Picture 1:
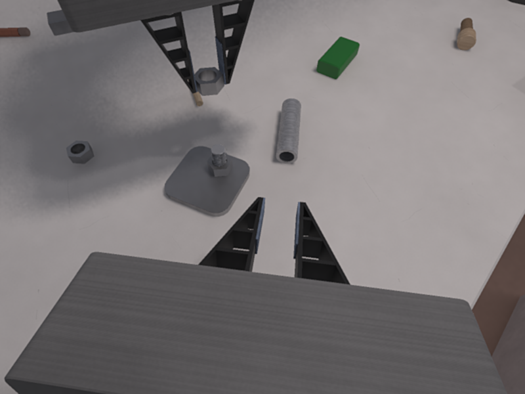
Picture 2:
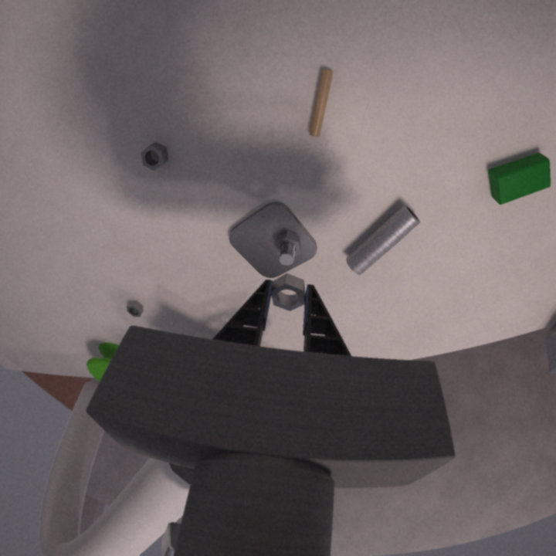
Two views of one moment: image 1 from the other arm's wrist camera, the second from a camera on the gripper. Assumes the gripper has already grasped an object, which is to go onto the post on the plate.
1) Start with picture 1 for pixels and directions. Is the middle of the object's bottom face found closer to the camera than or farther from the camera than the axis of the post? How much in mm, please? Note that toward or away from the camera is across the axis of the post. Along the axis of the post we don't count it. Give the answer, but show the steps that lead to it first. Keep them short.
Picture 1: leading end at (209, 87), post at (217, 149)
Picture 2: leading end at (289, 286), post at (286, 259)
Let g be the gap along the axis, d the offset away from picture 1's camera, and s the offset to the right in picture 1
s ≈ 0.3 mm
In picture 1 it looks 38.0 mm out along the axis: 0.67 g + 0.74 d = 38.0
In picture 2 it looks 13.6 mm out along the axis: 0.61 g - 0.77 d + 0.17 s = 13.6
Solving: g = 40.6 mm, d = 14.6 mm
Final answer: 14.6 mm farther
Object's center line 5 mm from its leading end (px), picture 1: (208, 80)
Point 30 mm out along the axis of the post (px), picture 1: (213, 116)
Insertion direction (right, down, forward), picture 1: [-0.02, 0.55, 0.84]
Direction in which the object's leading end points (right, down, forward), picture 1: [0.02, 0.57, 0.82]
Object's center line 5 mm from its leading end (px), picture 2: (288, 293)
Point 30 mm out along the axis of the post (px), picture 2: (281, 291)
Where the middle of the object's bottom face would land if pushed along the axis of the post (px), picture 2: (294, 242)
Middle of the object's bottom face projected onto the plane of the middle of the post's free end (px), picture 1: (216, 133)
